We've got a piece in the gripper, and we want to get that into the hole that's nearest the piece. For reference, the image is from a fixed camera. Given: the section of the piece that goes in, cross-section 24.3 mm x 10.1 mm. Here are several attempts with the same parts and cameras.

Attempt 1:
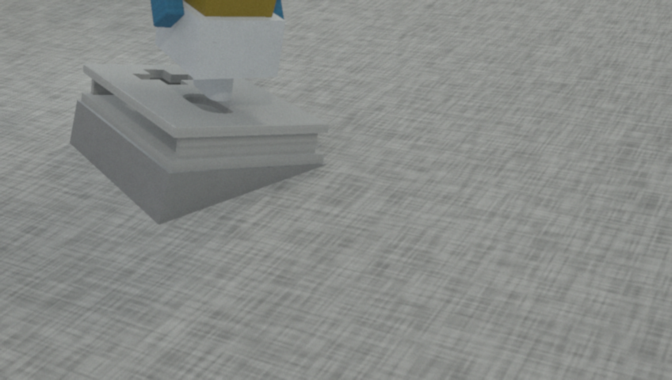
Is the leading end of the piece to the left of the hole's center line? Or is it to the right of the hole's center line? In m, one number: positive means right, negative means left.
0.0005

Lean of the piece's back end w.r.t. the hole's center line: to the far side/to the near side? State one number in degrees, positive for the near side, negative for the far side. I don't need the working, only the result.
6

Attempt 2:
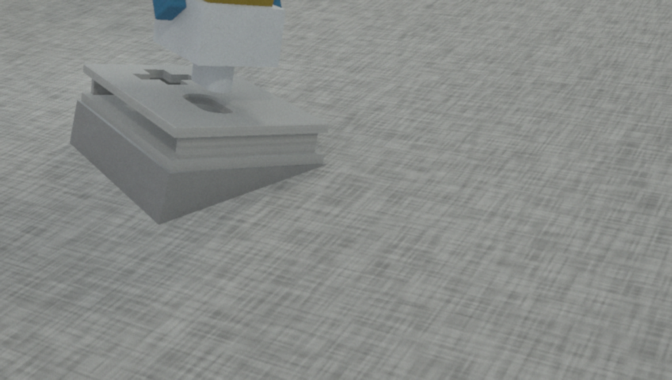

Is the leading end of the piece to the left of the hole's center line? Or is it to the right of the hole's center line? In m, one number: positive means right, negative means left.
0.0000

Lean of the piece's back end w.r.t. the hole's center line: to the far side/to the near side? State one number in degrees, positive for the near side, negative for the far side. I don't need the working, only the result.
0

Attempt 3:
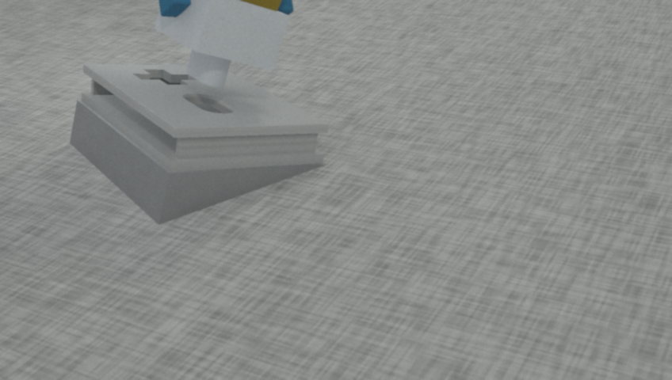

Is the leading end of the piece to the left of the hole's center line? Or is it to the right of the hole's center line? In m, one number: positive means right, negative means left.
-0.0031

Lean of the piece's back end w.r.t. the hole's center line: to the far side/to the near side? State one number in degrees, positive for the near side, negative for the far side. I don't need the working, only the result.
-5

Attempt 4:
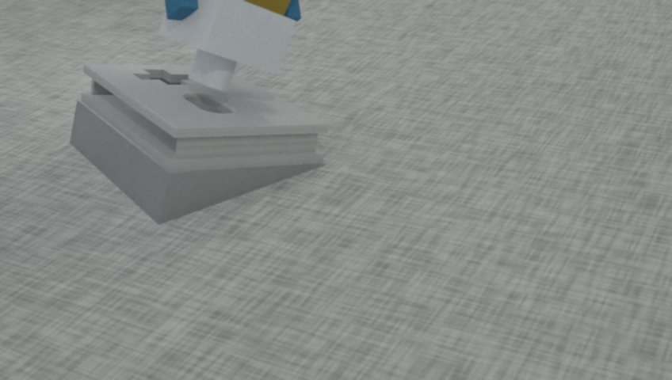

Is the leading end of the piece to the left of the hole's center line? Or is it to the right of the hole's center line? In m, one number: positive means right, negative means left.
-0.0015

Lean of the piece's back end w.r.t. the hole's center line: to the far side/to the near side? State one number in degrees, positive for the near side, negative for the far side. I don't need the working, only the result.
-10

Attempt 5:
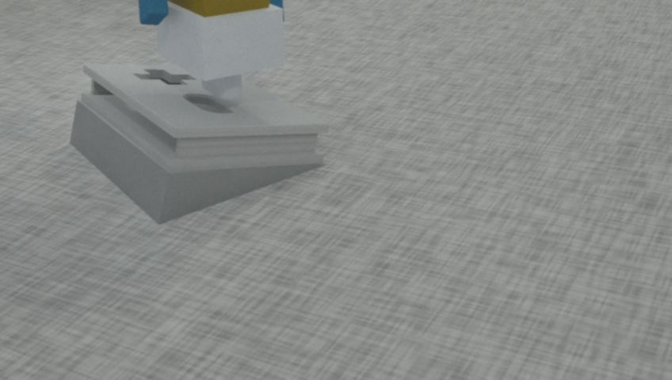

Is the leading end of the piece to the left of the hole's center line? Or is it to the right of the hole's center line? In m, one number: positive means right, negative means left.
0.0046

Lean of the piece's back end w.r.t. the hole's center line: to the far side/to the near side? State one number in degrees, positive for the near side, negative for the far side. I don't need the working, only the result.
5

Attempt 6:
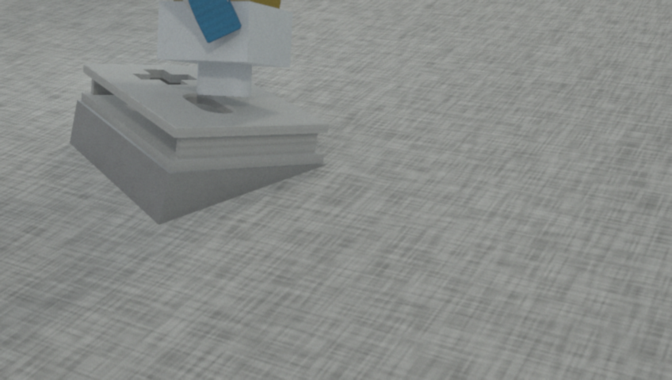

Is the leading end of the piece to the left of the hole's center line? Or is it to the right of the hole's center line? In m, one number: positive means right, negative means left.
0.0055

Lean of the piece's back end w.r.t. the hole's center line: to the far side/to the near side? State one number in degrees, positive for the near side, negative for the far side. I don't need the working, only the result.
-14

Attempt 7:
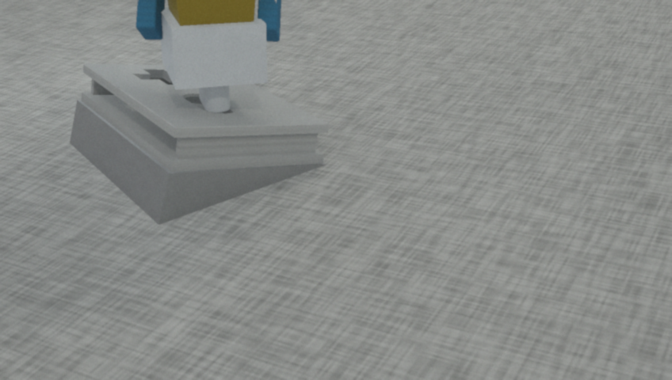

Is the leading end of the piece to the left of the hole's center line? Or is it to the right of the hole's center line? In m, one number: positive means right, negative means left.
0.0023

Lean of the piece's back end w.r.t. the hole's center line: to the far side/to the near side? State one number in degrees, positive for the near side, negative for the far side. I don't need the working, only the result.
3

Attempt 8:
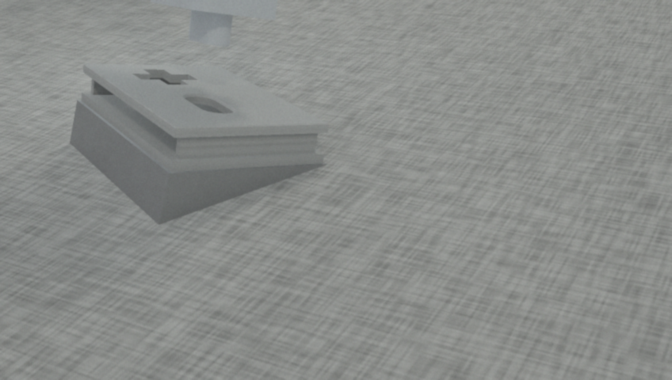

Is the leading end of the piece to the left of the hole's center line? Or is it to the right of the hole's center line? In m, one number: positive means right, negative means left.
-0.0029

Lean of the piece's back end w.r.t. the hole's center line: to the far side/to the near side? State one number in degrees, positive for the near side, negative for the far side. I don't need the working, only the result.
-7
